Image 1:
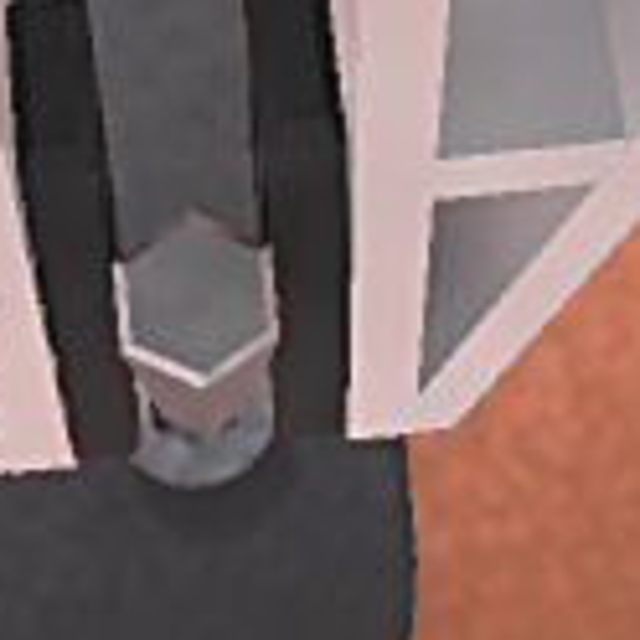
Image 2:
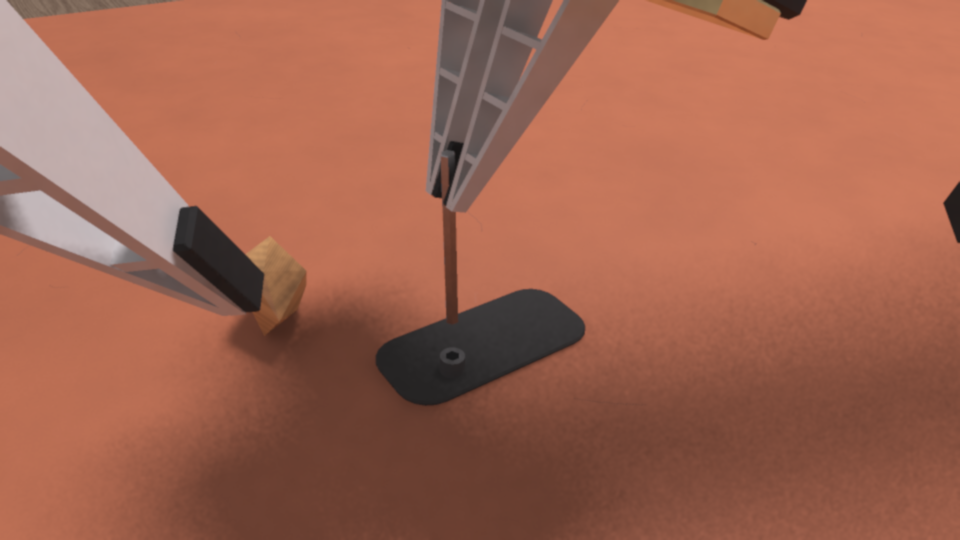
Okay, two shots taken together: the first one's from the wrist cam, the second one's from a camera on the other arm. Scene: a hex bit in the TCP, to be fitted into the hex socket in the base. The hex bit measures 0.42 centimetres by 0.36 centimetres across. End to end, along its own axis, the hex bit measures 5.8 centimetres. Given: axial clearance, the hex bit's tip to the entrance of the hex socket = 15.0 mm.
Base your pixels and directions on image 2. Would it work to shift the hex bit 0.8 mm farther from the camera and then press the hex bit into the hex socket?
Not yet. Swing the hex bit's rear end 2.3 deg right, pivoting on its tip. Then make that move, and slide it straight in.
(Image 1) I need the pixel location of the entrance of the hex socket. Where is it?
[193, 399]
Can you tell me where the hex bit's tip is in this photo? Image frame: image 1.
[202, 388]
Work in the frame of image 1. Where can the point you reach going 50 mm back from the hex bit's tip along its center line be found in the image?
[197, 318]
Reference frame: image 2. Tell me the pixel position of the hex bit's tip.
[452, 320]
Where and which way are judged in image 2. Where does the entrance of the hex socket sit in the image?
[452, 355]
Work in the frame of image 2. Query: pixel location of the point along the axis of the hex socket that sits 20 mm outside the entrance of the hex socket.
[453, 306]
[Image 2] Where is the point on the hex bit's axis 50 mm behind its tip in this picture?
[448, 178]
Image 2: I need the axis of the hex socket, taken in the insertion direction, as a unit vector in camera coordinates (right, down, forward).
[-0.04, 0.82, 0.57]
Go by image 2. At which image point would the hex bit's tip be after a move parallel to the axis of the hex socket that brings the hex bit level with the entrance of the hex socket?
[451, 357]
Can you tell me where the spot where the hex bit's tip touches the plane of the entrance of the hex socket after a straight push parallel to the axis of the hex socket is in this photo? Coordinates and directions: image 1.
[204, 415]
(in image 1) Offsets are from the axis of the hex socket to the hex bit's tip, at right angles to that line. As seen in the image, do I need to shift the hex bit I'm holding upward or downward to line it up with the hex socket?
upward
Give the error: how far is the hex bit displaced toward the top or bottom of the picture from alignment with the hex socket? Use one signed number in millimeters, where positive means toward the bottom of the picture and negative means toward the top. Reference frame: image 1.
+0.7 mm
